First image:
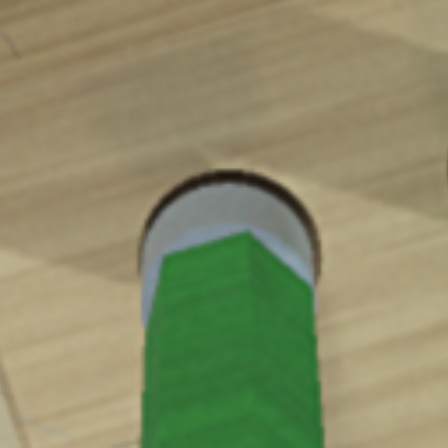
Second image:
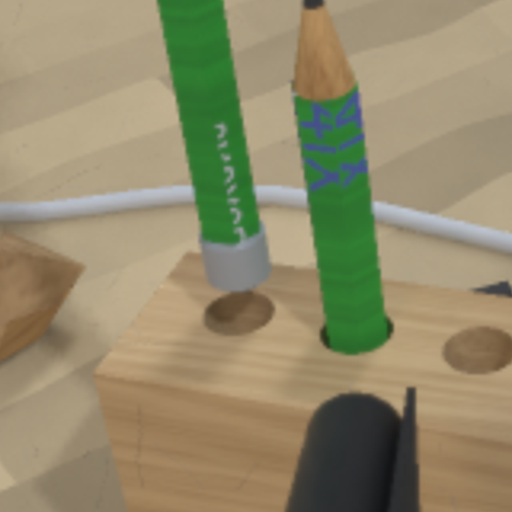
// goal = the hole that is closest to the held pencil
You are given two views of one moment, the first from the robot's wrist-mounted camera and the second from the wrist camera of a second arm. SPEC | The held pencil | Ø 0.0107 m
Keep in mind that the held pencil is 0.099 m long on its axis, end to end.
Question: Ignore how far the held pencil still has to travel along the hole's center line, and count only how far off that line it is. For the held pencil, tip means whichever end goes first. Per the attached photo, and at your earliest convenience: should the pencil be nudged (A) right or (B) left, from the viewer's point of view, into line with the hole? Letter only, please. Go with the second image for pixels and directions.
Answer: B
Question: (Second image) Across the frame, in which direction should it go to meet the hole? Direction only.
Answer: left
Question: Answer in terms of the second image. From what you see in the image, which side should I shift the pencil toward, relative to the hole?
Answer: The left
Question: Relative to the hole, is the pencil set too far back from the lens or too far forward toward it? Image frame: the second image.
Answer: Too far back from the lens, 1 mm.
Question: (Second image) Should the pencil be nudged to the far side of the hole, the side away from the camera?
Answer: No
